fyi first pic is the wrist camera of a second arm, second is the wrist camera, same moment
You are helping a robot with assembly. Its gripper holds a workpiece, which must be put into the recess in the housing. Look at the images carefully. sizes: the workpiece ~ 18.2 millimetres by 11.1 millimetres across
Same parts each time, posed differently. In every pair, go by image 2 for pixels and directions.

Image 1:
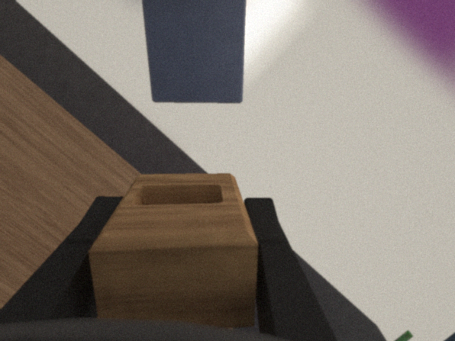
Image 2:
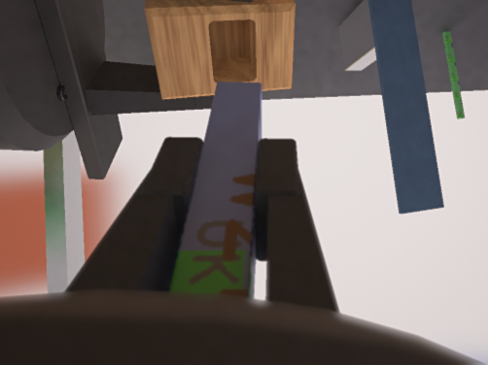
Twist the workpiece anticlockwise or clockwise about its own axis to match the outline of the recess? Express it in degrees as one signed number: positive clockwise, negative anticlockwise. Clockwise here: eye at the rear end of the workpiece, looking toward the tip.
0

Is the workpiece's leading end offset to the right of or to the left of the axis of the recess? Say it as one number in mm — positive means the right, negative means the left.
-2

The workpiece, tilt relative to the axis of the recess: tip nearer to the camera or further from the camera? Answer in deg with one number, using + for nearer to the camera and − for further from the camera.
-2

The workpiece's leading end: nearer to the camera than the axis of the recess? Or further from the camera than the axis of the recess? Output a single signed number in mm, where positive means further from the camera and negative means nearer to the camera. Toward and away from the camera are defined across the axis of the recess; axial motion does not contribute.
5

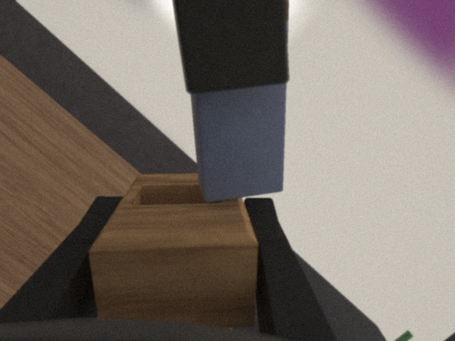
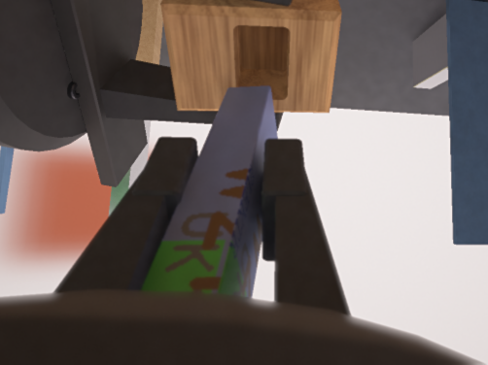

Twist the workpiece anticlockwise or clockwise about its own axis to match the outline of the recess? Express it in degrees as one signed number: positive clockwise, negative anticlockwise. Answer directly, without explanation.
8

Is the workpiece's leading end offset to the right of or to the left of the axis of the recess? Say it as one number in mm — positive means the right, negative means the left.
-1

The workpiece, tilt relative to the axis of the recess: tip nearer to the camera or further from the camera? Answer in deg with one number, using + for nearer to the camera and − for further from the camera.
-3

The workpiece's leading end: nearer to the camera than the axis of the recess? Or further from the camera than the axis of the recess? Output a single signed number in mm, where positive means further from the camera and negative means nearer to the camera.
14

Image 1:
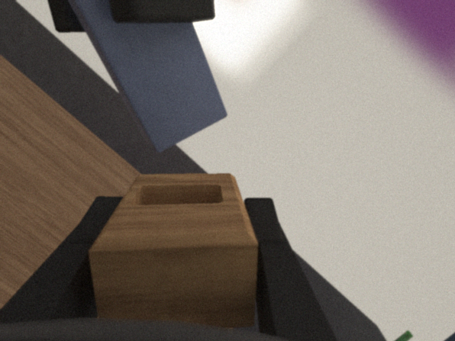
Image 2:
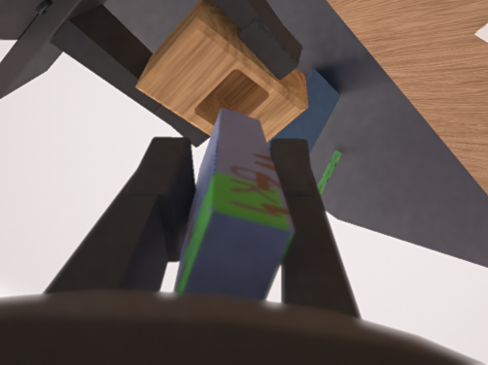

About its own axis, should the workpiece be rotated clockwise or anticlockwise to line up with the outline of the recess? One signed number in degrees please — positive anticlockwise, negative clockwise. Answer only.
-21

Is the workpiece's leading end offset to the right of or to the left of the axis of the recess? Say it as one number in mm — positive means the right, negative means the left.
1

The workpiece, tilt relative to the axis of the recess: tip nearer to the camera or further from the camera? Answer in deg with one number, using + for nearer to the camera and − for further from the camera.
-24

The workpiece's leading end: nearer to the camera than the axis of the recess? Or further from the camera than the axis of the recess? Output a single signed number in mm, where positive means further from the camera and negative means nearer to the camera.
3
